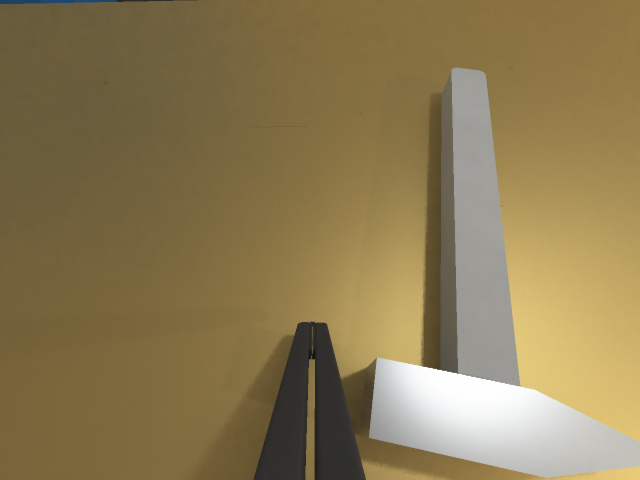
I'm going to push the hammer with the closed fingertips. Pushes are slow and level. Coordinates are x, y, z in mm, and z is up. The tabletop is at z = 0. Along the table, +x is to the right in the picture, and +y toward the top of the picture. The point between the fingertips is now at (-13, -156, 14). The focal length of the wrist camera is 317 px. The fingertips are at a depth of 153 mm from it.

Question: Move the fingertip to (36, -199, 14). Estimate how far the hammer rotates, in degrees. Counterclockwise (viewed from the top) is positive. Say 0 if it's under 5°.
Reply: 26

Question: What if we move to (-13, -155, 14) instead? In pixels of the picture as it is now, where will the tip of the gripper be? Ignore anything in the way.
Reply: (312, 323)
